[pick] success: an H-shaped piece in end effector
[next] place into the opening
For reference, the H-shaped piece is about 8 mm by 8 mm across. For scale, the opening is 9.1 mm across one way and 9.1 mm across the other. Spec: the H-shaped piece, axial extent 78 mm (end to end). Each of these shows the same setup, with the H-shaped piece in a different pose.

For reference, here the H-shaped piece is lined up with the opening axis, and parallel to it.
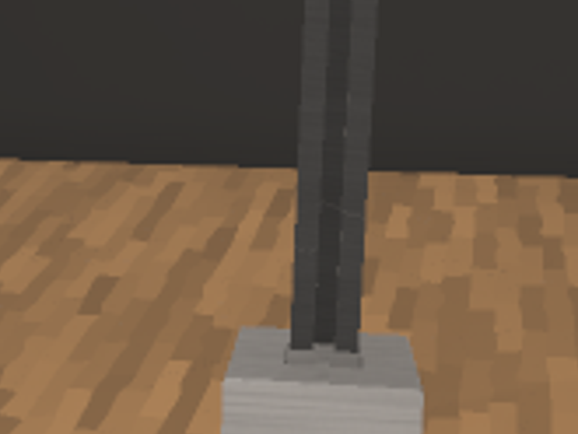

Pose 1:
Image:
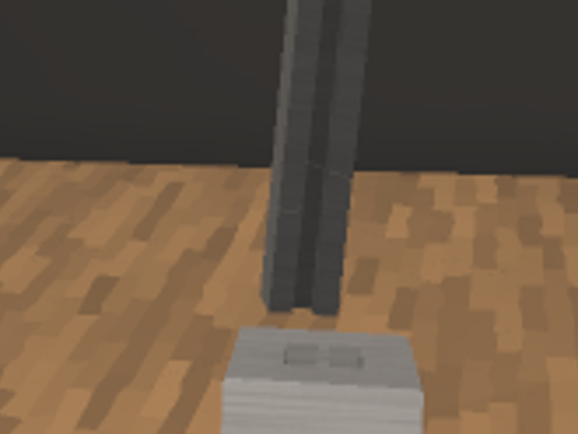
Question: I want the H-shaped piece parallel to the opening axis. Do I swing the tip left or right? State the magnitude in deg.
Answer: Right, 3.1°
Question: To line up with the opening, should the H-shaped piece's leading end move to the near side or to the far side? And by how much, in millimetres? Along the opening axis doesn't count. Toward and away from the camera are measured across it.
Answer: Far side, 3 mm
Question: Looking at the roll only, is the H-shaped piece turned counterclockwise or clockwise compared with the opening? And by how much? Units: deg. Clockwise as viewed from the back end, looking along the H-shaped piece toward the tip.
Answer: Counterclockwise, 10.8°
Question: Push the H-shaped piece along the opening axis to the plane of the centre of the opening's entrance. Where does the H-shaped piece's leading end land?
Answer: [295, 360]
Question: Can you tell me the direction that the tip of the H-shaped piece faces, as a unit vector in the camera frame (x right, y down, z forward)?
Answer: [-0.09, 0.99, 0.14]

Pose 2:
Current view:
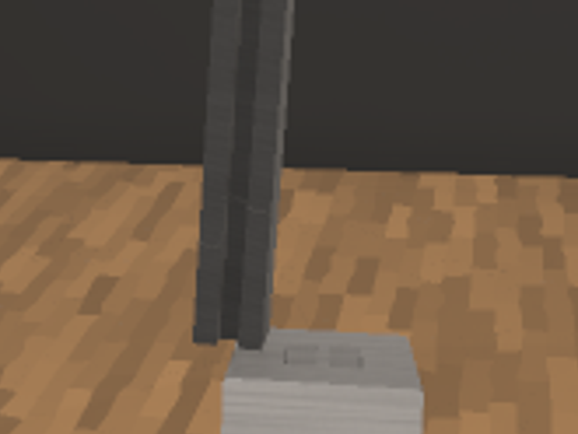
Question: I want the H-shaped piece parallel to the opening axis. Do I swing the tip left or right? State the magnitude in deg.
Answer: Right, 1.8°
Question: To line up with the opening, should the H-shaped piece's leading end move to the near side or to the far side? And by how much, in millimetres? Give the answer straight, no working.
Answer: Far side, 2 mm
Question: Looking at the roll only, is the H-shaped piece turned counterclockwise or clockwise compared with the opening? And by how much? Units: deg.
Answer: Clockwise, 3.3°
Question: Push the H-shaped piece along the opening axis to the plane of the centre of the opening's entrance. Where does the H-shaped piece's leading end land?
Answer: [231, 355]
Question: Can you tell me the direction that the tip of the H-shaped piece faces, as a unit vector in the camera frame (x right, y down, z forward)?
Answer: [-0.07, 0.98, 0.17]

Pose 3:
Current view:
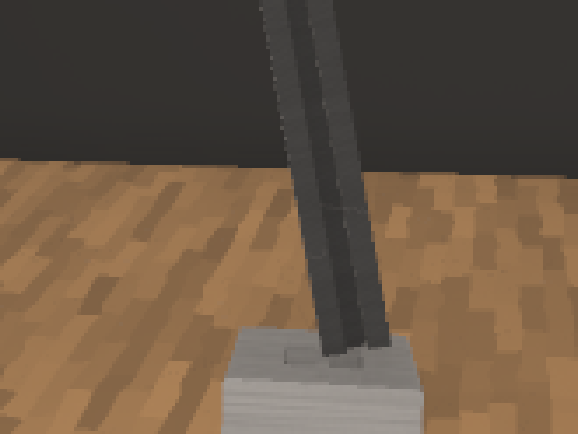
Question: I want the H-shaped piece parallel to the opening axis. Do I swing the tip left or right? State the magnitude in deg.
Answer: Left, 12.8°
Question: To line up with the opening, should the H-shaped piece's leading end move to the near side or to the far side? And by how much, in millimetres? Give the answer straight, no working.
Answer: 0 mm
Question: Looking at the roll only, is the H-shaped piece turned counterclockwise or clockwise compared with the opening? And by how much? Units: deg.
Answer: Counterclockwise, 3.2°
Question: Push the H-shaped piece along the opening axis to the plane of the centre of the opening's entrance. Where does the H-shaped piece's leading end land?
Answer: [354, 358]
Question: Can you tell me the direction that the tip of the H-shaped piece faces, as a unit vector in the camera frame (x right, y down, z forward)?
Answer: [0.17, 0.98, 0.02]

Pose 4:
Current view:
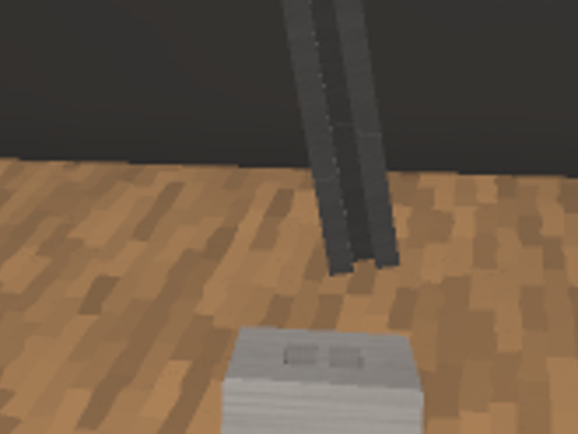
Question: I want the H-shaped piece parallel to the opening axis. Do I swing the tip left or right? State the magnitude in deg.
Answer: Left, 11.3°
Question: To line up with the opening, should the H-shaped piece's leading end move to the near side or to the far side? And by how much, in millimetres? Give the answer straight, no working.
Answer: Far side, 2 mm
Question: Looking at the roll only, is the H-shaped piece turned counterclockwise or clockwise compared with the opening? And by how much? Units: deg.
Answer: Counterclockwise, 0.7°
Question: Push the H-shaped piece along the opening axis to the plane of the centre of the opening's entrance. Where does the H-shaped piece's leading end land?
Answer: [357, 361]
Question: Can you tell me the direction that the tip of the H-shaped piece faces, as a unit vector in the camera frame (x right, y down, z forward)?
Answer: [0.18, 0.92, 0.35]

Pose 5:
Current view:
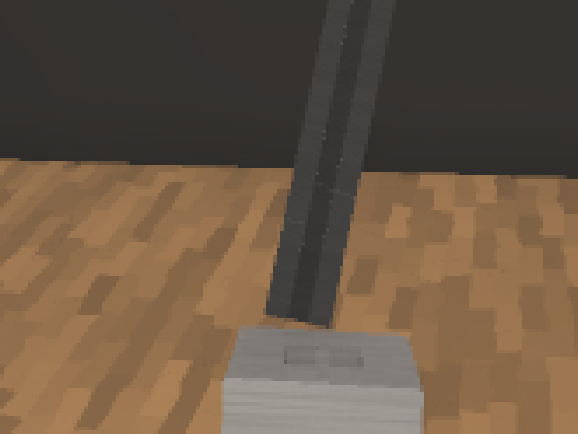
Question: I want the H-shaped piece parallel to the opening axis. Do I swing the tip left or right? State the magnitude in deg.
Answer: Right, 8.7°
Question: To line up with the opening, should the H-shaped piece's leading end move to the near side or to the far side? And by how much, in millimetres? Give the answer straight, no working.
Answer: Near side, 3 mm
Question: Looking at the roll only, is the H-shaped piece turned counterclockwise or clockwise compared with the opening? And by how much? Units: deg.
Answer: Clockwise, 0.4°
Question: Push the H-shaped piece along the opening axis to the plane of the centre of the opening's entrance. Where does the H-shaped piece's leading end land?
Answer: [295, 347]
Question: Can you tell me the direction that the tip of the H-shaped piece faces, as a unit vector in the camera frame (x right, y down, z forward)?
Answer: [-0.20, 0.97, -0.09]

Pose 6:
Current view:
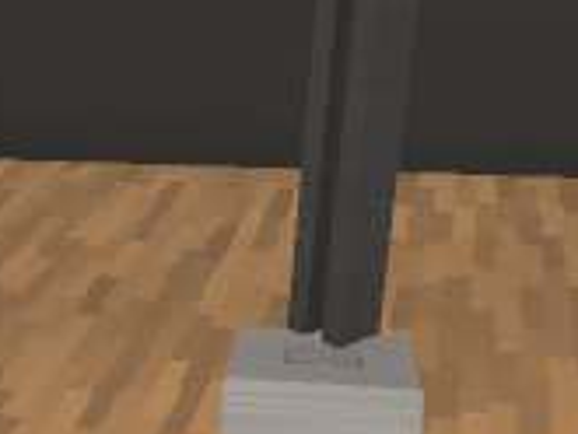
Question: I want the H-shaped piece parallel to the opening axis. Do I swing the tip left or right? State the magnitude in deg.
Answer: Right, 2.8°
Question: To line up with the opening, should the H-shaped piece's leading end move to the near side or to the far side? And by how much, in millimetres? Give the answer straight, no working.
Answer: Near side, 1 mm
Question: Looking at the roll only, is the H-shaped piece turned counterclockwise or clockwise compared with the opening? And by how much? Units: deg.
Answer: Clockwise, 36.9°
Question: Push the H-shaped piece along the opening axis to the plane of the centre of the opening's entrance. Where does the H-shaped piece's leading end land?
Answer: [332, 353]
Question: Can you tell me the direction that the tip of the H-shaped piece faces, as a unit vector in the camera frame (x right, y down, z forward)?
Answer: [-0.08, 0.97, 0.22]

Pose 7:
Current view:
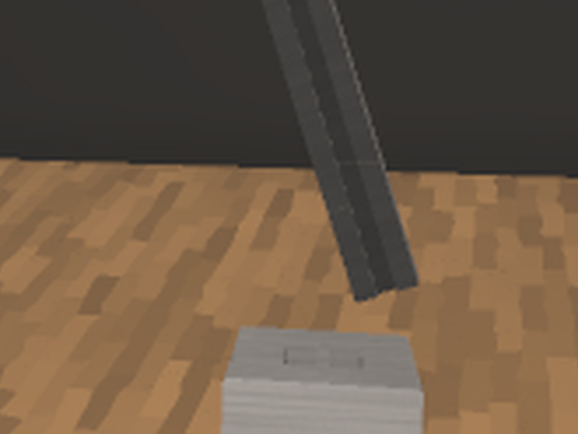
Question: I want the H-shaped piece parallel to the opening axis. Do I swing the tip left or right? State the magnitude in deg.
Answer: Left, 20.2°
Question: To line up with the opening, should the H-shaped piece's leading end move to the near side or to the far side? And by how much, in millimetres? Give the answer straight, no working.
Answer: Near side, 7 mm
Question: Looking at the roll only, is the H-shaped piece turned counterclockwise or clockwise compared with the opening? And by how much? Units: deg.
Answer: Clockwise, 4.3°
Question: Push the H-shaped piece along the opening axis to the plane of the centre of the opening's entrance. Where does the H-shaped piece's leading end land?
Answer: [385, 342]
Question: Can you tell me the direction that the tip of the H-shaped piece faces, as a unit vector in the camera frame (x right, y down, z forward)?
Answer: [0.30, 0.95, 0.00]
